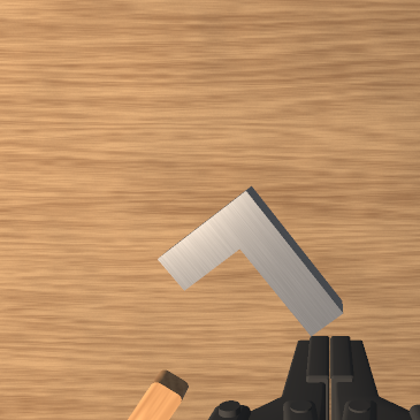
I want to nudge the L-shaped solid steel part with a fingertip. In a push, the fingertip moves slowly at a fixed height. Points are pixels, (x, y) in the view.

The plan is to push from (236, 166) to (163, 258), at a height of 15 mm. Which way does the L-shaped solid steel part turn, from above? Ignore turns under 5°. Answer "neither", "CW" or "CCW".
CCW
